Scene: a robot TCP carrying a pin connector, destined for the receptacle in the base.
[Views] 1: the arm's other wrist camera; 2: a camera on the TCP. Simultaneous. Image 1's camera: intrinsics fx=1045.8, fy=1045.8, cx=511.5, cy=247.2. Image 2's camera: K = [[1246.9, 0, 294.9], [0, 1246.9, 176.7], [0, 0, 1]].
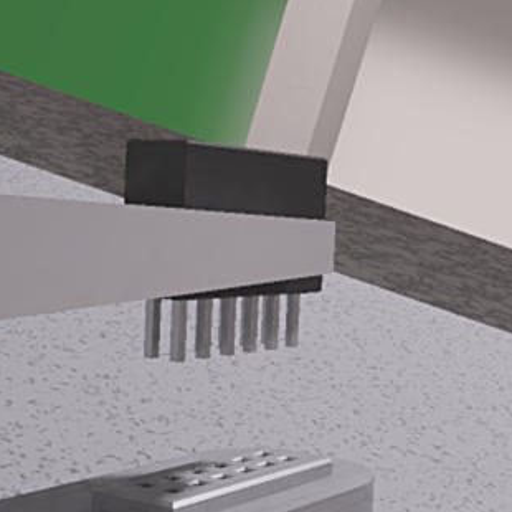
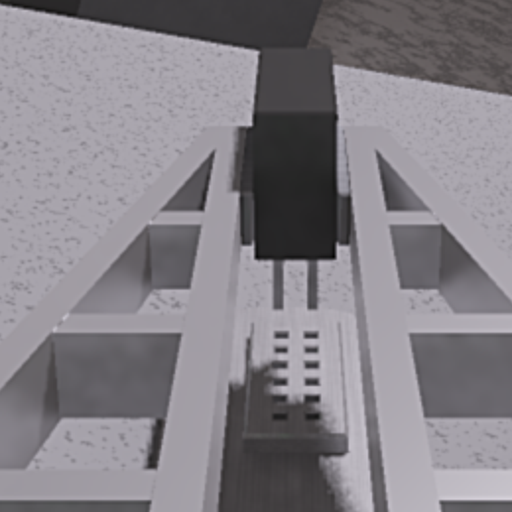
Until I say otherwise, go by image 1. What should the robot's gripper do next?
It's lined up and straight, so push it straight in.
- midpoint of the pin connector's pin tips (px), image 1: (225, 352)
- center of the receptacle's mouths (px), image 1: (221, 470)
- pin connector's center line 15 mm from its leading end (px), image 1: (231, 211)
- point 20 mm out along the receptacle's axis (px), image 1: (230, 284)
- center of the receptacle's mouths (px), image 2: (295, 372)
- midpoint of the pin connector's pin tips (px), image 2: (295, 270)
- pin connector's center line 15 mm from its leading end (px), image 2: (295, 139)
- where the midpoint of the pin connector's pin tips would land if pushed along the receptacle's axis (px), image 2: (295, 373)
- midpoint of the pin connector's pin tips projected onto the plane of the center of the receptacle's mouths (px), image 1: (220, 471)
